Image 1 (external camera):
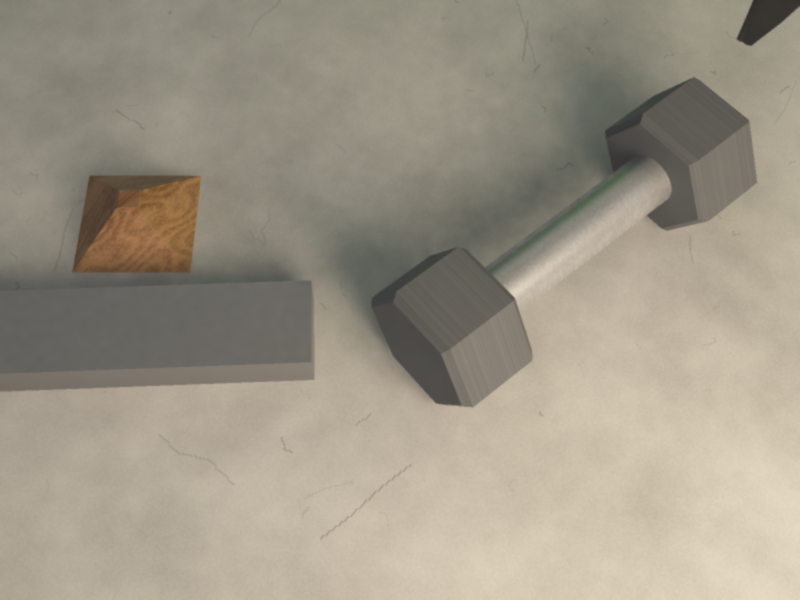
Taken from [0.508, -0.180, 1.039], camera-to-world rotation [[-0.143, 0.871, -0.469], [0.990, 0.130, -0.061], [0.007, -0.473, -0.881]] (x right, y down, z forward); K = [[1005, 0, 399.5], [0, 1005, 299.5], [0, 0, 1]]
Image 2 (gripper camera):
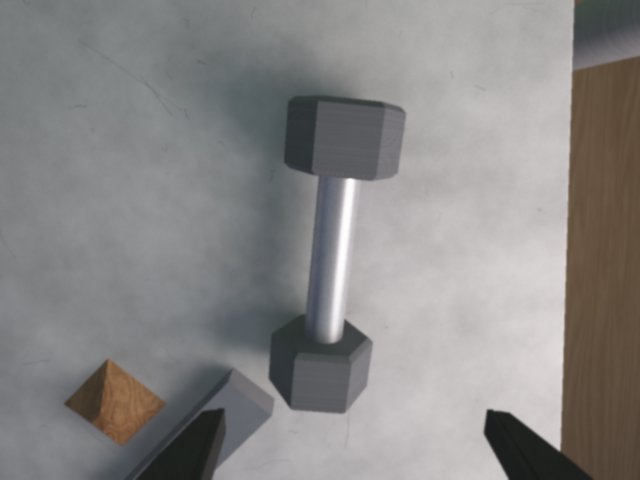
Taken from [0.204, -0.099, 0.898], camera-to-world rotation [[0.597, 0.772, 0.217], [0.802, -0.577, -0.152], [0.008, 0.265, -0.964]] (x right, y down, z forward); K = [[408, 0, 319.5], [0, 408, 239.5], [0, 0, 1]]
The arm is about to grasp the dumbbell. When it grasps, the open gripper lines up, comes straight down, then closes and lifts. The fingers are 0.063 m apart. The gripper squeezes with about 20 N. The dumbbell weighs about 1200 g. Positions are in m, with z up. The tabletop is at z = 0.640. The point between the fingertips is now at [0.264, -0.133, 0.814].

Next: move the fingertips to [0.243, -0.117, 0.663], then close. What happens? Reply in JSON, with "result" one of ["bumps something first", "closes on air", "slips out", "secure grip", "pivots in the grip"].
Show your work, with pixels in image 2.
Open fingertips: [278, 201] and [386, 202]
Their height above the table: 0.023 m
Way in: clear.
The fingers overlap it by 0.017 m from their tips.
Width at the pads: 0.024 m
Once gripped, the pads press on it head-on.
Weight: about 1200 g
Center of mass: [331, 257], 0.032 m horizontally from the middle of where it's gripped
That's more twist than the pads can resist.
Answer: {"result": "pivots in the grip"}

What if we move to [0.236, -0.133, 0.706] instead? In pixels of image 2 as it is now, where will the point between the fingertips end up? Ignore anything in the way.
[300, 225]

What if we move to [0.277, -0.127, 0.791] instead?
[388, 386]
